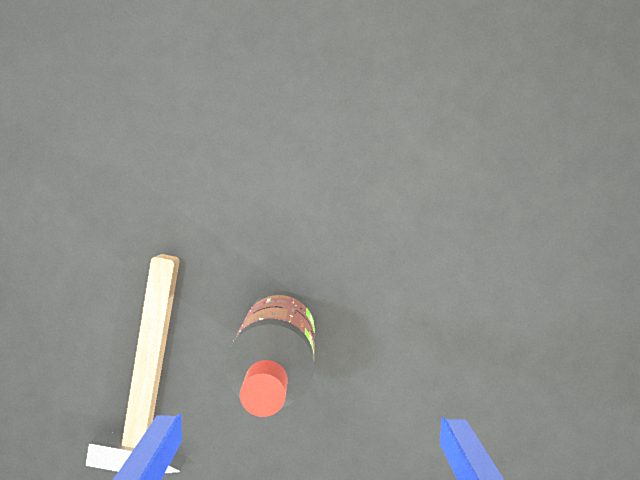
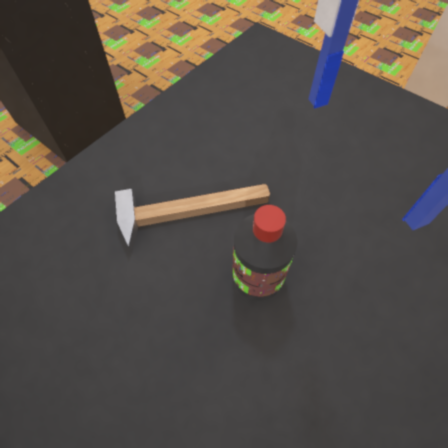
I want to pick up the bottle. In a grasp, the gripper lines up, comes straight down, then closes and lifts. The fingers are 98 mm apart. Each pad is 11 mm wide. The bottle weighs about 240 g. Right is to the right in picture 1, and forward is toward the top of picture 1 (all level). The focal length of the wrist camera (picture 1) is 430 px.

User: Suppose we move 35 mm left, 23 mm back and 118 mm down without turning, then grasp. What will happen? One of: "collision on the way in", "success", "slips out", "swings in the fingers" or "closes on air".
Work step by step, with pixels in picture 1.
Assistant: Open fingertips: [185, 359] and [334, 361]
Their height above the table: 115 mm
Way in: clear.
The fingers overlap it by 20 mm from their tips.
They meet a corner or a slope.
That's too steep for friction to hold.
Answer: slips out
